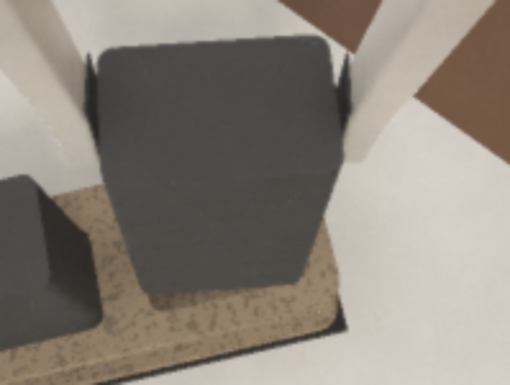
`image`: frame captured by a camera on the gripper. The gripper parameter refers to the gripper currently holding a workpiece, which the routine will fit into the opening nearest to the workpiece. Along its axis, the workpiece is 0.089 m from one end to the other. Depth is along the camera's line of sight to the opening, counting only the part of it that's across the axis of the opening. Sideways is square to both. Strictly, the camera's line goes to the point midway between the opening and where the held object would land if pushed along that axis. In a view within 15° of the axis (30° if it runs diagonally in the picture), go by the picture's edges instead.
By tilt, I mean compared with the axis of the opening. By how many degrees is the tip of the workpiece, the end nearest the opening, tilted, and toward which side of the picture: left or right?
7° to the left
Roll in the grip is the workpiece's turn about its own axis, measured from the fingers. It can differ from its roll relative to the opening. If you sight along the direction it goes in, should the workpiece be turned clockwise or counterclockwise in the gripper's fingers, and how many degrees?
Clockwise, 4 degrees
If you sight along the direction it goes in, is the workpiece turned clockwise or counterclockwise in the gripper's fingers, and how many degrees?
Counterclockwise, 4 degrees
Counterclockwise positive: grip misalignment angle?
+4°
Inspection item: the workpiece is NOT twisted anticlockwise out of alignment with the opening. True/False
True
